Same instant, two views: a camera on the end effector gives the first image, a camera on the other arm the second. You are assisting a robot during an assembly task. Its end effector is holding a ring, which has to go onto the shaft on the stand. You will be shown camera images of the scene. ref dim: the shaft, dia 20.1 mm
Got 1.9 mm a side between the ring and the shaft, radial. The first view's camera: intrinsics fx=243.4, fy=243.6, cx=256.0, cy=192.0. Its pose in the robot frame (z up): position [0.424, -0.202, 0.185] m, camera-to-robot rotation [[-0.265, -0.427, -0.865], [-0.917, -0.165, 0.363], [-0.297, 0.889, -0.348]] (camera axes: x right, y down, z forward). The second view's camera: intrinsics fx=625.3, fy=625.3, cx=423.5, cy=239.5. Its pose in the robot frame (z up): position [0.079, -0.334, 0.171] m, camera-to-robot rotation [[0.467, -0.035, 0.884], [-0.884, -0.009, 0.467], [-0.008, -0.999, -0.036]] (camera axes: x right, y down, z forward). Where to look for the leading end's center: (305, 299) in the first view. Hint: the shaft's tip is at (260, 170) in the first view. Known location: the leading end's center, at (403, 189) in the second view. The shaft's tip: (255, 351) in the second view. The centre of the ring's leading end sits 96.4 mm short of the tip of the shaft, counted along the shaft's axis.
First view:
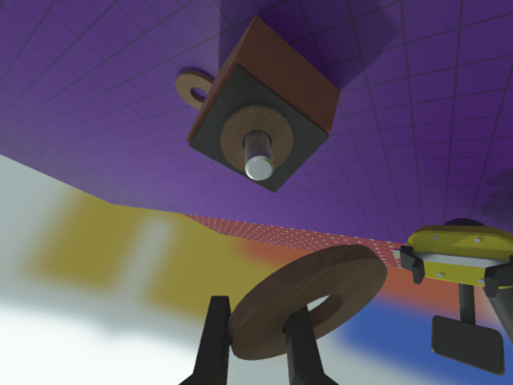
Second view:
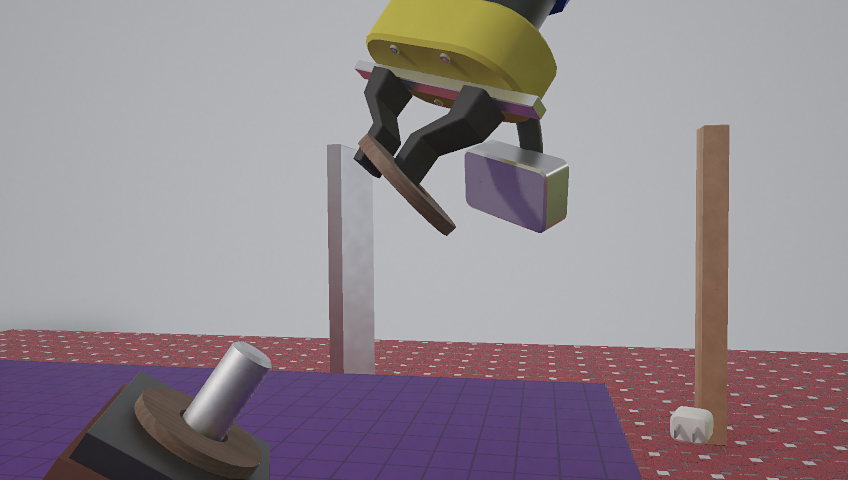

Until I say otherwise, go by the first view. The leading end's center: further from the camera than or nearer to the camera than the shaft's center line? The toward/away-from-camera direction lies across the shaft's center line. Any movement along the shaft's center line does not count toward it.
nearer
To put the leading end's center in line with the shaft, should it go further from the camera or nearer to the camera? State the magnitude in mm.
7 mm further
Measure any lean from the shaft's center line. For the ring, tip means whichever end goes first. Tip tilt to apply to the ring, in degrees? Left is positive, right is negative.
-18°
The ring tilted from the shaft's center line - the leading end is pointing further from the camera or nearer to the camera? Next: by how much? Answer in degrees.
3° nearer
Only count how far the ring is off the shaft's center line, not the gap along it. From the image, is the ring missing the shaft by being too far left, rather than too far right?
No
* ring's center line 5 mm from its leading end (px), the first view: (312, 313)
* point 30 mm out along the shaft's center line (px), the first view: (263, 198)
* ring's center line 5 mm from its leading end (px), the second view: (411, 181)
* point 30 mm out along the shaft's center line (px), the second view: (294, 294)
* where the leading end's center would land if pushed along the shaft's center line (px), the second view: (281, 368)
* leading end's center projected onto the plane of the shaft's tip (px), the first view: (275, 158)
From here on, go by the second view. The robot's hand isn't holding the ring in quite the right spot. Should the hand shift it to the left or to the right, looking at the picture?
It should shift it to the left.
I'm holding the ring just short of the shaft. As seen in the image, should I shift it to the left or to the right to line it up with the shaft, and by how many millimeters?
To the left, 14 mm
